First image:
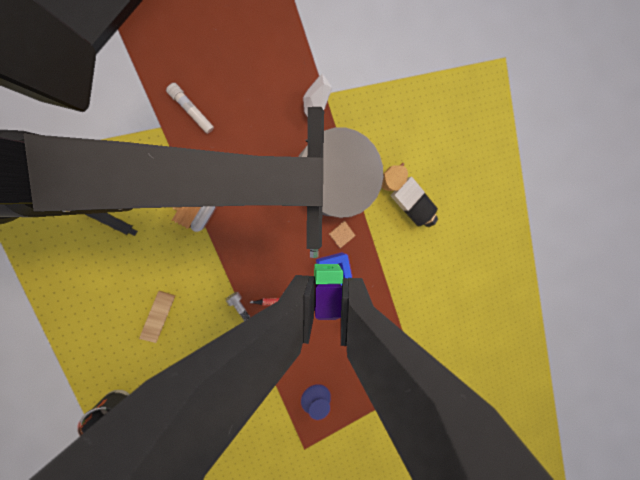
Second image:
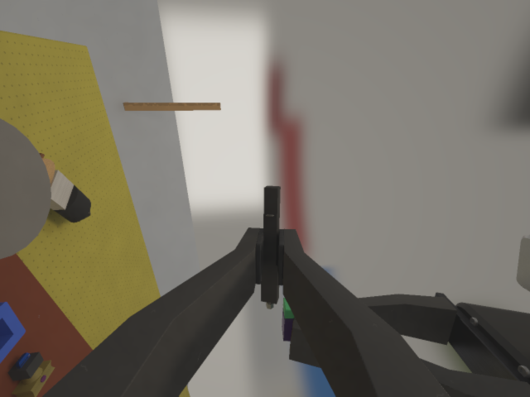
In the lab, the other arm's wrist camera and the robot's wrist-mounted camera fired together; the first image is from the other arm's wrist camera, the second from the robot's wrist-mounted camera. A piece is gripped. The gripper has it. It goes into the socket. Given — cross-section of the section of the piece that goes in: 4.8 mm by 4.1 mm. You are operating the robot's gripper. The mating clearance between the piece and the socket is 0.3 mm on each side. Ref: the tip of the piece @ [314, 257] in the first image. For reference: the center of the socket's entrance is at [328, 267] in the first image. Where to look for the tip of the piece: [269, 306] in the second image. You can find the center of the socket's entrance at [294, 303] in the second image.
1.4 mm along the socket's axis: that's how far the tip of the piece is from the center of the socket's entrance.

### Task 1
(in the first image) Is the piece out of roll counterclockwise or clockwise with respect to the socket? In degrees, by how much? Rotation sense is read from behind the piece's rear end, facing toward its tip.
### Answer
Unclear from this view: probably between 23° clockwise and 7° counterclockwise. A closer look or another angle would help.
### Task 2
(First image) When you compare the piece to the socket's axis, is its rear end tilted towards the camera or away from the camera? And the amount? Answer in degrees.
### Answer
1° away
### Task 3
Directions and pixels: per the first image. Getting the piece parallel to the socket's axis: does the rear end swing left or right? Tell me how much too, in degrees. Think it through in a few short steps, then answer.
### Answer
Tip at [314, 257]
50 mm back along its center line: [315, 157]
If it were straight, that would be at [315, 157]
The difference has a component of 0.4 px left
At about 2.04 px/mm, that's 0.4 / 2.04 = 0.2 mm
Its rear end leans asin(0.2 / 50) = 0° that way
=> 0°
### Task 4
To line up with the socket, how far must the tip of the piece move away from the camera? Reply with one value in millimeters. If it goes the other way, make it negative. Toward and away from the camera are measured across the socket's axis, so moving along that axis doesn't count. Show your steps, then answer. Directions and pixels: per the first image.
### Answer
The first image: tip at [314, 257], socket at [328, 267]
The second image: tip at [269, 306], socket at [294, 303]
Let g be the gap along the axis, d the offset away from the first image's camera, and s the offset to the right in the first image
s ≈ -6.9 mm
In the first image it looks 5.1 mm out along the axis: 0.97 g + 0.26 d + 0.01 s = 5.1
In the second image it looks -14.3 mm across the axis (right is positive): -1.0 d - 0.07 s = -14.3
Solving: g = 1.4 mm, d = 14.8 mm
=> -14.8
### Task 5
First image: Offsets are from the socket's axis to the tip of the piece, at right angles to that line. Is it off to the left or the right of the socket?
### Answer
left
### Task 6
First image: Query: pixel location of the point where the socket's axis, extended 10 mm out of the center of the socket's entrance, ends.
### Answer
[328, 246]
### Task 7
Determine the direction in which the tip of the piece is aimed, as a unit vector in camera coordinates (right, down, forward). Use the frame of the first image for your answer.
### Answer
[-0.02, 0.99, 0.14]
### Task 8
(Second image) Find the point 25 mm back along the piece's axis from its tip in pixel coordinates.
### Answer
[270, 268]
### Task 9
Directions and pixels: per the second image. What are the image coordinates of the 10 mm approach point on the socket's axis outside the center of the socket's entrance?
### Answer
[295, 289]
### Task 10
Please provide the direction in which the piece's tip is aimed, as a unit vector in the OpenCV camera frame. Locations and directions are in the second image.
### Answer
[-0.01, 0.98, 0.22]
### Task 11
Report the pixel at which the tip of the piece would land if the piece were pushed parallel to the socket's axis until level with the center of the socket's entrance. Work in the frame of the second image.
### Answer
[269, 308]
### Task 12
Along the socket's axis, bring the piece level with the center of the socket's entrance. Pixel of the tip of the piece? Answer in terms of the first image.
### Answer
[314, 259]
